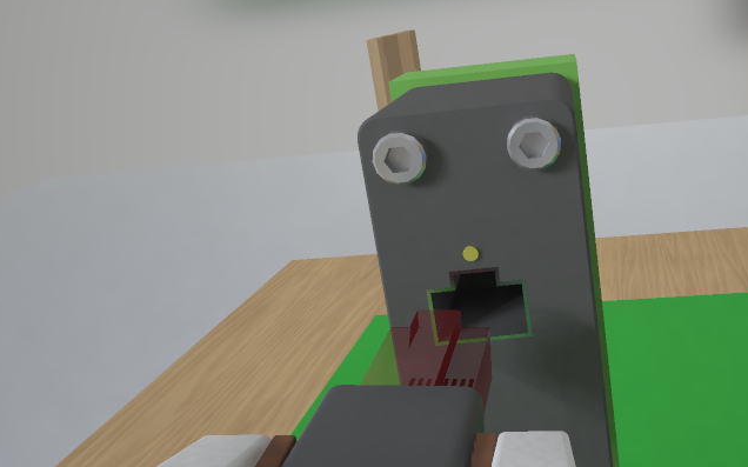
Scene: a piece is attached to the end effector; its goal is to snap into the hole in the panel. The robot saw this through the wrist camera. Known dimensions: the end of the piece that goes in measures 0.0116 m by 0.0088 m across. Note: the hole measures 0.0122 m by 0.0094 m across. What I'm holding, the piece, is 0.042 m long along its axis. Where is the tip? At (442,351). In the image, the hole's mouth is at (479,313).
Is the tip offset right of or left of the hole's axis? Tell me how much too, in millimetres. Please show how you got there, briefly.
Tip at (442,351), hole at (479,313)
Gap along the axis ≈ 10.2 mm
Pushed straight in, it lands at (455,309)
Its miss has a component of 24.3 px left
Scale that way ≈ 7.52 px/mm
Offset = 24.3 / 7.52 = 3.2 mm
=> left, 3.2 mm
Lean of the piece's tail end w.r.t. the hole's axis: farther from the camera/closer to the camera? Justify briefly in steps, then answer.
If it were straight, the piece would be seen about 33° from end-on
It's seen about 35° from end-on
Its tail end leans 35 - 33 = 2° farther from the camera, so its tip points closer to the camera
=> farther
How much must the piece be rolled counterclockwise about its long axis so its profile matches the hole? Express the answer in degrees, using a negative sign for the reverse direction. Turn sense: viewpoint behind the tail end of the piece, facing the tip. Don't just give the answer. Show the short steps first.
Across its tip, its midline runs from (393,351) to (491,352)
Matched to the hole, that would run from (393,355) to (490,347)
So it's rolled about 6° clockwise
=> 6
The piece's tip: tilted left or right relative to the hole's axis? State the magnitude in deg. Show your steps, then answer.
Tip at (442,351)
10 mm back along its center line: (421,408)
If it were straight, that would be at (425,405)
The difference has a component of 2.8 px left
At about 9.8 px/mm, that's 2.8 / 9.8 = 0.3 mm
Its tail end leans asin(0.3 / 10) = 2° that way, so its tip points right
=> right, 2°
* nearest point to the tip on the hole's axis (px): (469,355)
